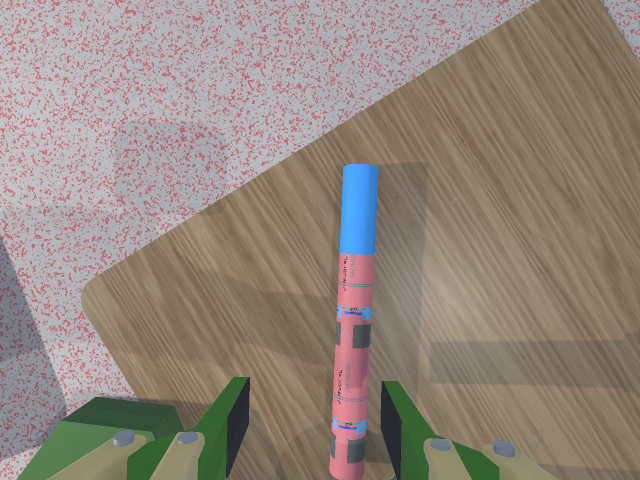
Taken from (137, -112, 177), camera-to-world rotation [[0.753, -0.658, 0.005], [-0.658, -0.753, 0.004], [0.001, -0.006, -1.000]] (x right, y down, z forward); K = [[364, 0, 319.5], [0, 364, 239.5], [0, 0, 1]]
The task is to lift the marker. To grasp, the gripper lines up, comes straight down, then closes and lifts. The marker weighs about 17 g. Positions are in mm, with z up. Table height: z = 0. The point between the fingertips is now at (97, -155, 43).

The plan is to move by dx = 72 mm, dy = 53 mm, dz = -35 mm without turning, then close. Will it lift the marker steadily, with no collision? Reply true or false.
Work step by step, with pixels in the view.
Open fingertips: (306, 179) and (409, 182)
Their height above the table: 8 mm
Way in: clear.
The fingers overlap it by 8 mm from their tips.
Width at the pads: 15 mm
Once gripped, the pads press on it head-on.
Weight: about 17 g
Center of mass: (353, 317), 64 mm horizontally from the middle of where it's gripped
The pads can hold that.
Answer: true

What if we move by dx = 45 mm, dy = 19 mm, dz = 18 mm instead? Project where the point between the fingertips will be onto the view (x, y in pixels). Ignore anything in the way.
(381, 286)

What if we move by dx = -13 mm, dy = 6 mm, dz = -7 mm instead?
(280, 403)
